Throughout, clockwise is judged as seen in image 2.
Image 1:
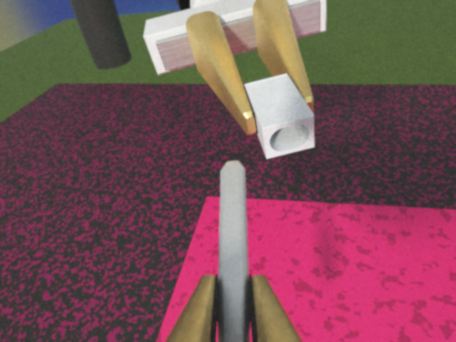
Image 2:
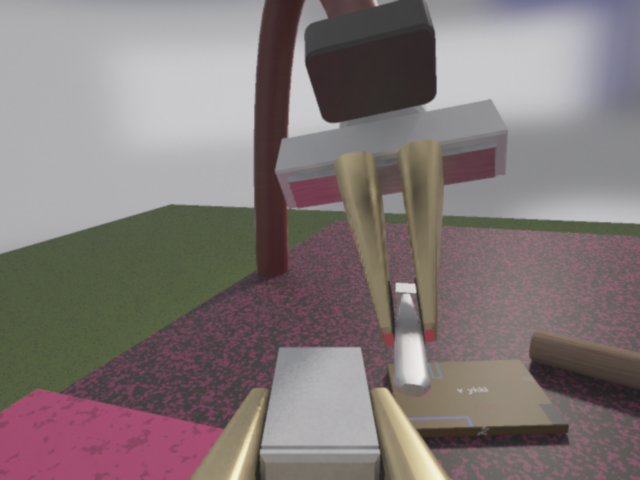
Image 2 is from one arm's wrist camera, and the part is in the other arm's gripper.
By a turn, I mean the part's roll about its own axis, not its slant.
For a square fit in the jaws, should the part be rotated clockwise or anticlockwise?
Anticlockwise
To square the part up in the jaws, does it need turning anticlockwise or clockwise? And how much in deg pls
Anticlockwise, 11°
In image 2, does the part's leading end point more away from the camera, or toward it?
Toward
